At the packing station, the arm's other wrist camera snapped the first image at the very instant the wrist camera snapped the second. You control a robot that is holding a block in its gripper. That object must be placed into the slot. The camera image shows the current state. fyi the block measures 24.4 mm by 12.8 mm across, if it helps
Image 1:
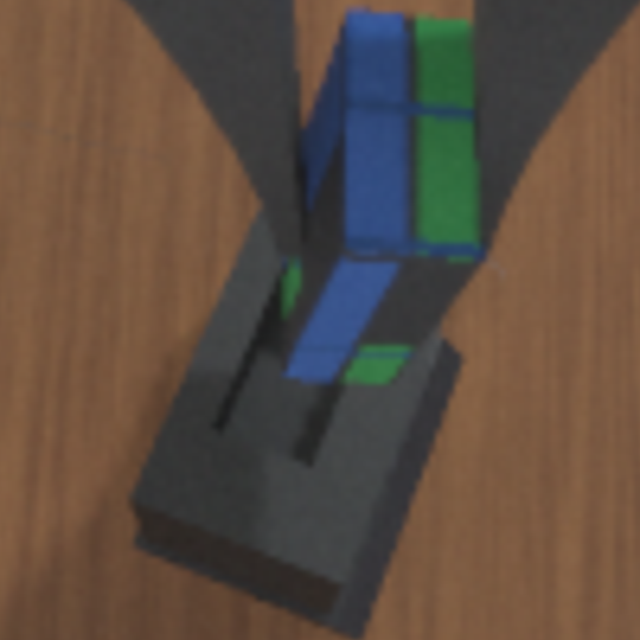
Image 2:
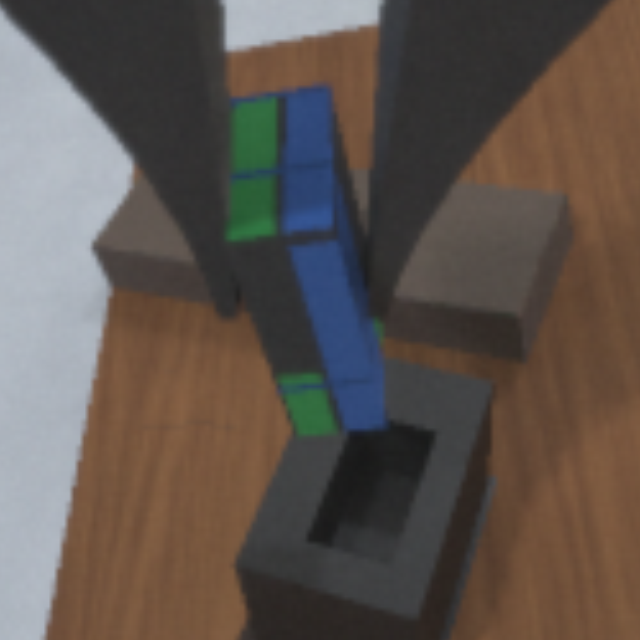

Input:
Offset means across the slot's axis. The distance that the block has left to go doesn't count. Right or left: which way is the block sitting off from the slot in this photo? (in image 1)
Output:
right
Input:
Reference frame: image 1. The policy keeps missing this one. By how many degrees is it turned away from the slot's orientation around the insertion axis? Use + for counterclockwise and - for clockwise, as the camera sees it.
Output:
21°
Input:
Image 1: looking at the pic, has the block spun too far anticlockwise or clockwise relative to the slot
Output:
anticlockwise
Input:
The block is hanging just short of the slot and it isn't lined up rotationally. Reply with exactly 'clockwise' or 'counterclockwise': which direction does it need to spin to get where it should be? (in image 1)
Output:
clockwise
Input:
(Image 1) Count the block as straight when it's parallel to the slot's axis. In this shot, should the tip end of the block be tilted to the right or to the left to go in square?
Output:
It should be tilted to the right.
